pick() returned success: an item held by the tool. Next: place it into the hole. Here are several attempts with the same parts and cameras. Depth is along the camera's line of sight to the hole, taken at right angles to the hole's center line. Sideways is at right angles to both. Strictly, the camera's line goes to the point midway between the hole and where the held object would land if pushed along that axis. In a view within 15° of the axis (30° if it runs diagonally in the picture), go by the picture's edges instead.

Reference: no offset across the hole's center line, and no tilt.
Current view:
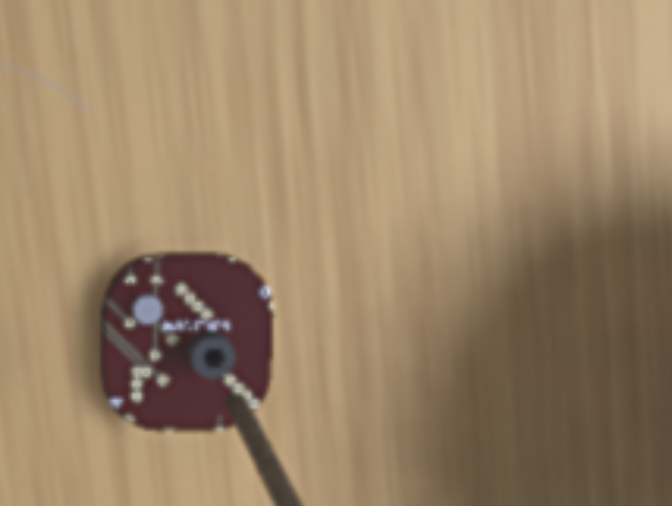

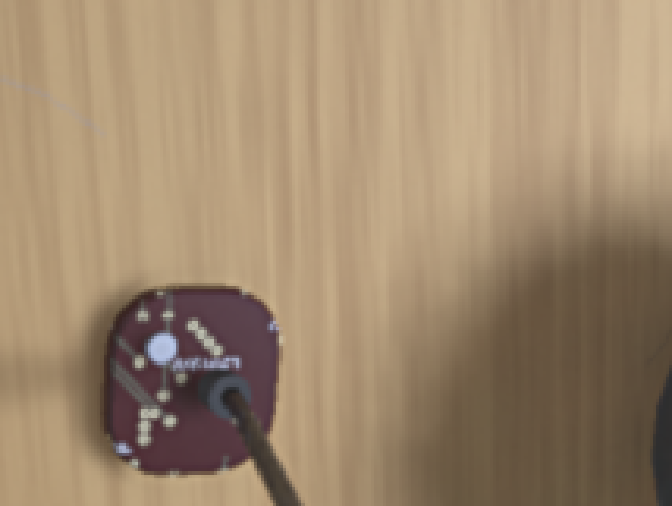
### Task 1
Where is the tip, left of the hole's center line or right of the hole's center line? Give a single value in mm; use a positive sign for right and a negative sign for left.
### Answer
-3

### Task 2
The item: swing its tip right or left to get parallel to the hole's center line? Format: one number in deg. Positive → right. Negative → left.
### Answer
-15
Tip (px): (235, 401)
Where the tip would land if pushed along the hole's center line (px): (213, 385)
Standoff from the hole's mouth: 9 mm

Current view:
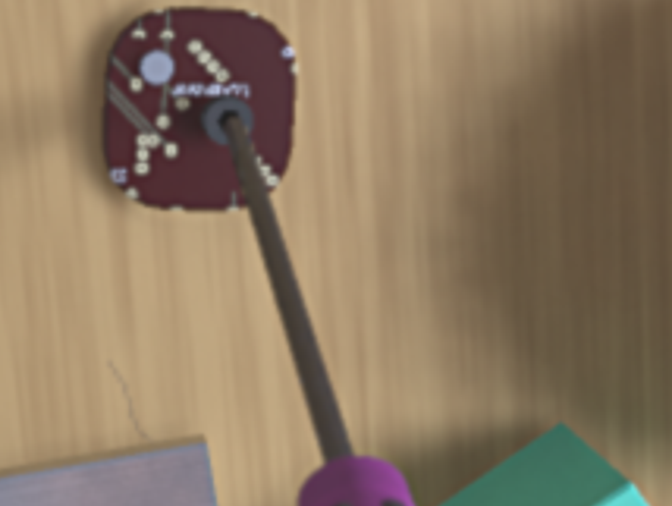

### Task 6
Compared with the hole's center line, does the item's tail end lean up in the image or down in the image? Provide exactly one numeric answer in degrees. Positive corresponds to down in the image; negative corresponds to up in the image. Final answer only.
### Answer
20

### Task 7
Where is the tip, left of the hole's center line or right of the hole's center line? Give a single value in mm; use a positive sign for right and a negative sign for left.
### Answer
-1

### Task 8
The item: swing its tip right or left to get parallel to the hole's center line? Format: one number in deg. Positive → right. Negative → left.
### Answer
1
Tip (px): (234, 126)
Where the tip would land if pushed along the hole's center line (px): (223, 117)

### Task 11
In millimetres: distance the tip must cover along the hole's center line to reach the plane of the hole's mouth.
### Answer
Hard to tell when looking along the axis: probably 0 to 26 mm. A side view would settle it.

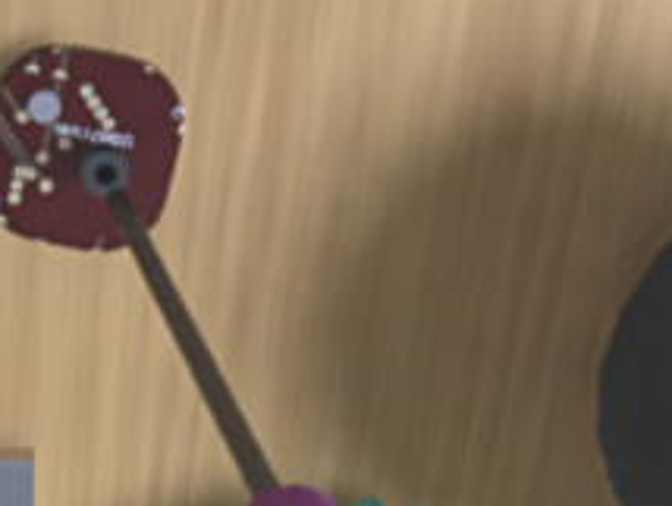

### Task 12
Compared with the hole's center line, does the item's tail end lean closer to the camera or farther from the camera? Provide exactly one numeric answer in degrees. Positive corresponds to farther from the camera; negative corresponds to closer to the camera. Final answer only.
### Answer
6

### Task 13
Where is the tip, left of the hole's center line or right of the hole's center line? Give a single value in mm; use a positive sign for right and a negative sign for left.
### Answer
1

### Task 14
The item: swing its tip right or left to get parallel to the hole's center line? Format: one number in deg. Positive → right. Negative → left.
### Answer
9
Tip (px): (116, 196)
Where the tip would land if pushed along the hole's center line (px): (114, 182)
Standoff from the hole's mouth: 6 mm

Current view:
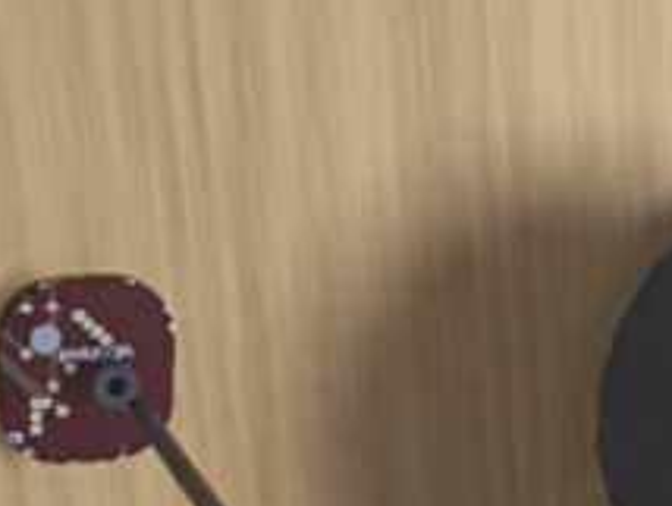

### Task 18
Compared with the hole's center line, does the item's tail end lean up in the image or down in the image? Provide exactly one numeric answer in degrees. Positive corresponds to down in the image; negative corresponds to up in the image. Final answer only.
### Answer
-2

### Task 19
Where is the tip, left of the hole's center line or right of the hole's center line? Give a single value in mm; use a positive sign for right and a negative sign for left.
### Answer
1

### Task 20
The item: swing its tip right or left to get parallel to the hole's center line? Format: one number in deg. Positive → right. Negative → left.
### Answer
-1
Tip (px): (136, 404)
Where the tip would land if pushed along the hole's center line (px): (122, 384)
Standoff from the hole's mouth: 10 mm

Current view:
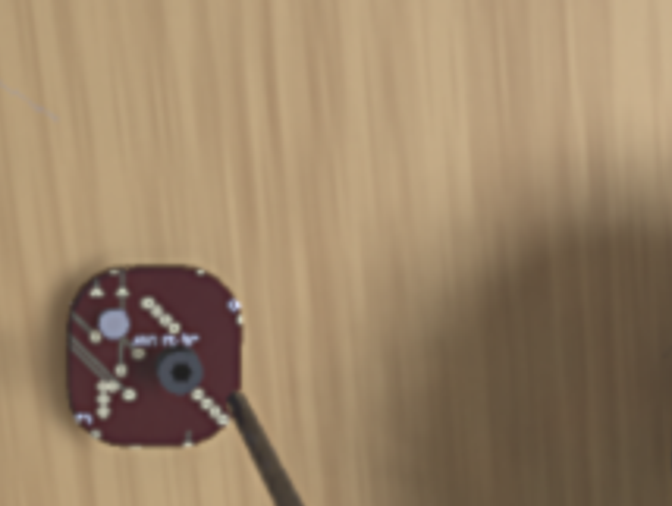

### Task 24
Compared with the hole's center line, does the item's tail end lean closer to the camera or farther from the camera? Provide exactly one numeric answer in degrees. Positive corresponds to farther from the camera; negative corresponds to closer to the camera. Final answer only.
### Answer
0

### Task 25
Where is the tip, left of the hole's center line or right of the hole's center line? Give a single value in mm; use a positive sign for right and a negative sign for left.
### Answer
6

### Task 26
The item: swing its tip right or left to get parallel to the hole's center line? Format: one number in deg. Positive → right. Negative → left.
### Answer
0
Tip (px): (236, 401)
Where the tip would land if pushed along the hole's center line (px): (219, 368)
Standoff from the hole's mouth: 19 mm

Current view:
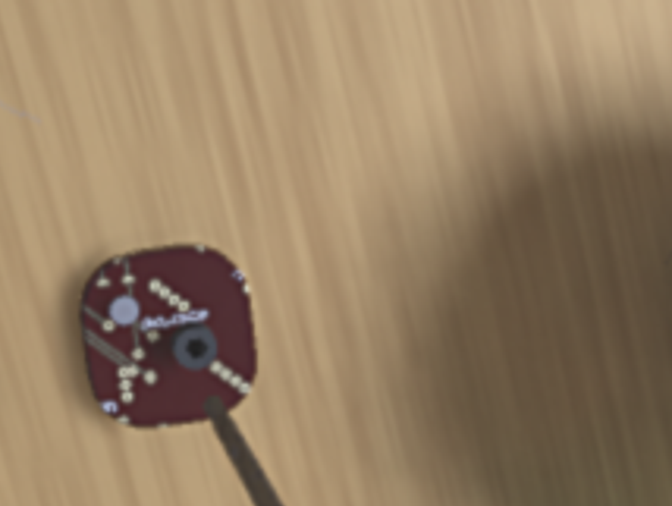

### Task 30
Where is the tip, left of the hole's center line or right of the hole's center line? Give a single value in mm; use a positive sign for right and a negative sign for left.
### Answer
-2

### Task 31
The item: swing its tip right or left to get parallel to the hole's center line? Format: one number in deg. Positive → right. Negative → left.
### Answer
1
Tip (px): (213, 405)
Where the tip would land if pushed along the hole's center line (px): (191, 361)
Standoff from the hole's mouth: 26 mm

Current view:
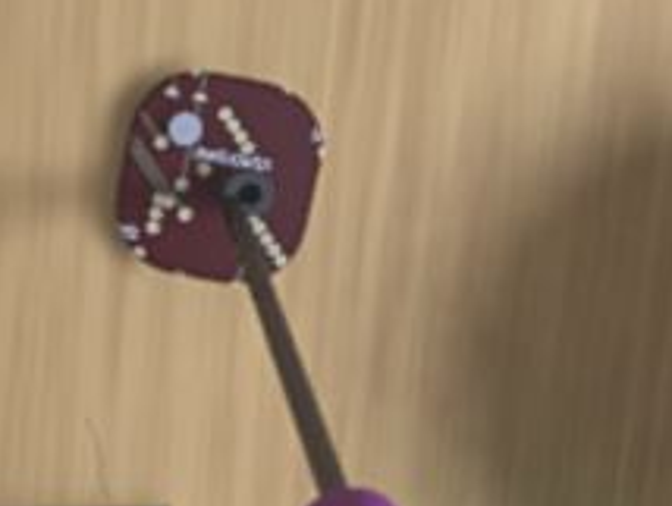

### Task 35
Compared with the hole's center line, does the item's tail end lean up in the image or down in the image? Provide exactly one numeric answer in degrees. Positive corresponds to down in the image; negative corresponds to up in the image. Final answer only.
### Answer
16

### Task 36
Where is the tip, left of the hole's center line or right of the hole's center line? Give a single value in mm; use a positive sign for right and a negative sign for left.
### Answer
-3

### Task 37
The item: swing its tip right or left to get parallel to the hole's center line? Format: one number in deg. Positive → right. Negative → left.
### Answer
0
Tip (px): (230, 203)
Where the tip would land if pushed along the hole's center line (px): (229, 201)

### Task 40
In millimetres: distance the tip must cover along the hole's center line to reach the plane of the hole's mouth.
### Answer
Hard to tell when looking along the axis: probably 0 to 15 mm. A side view would settle it.
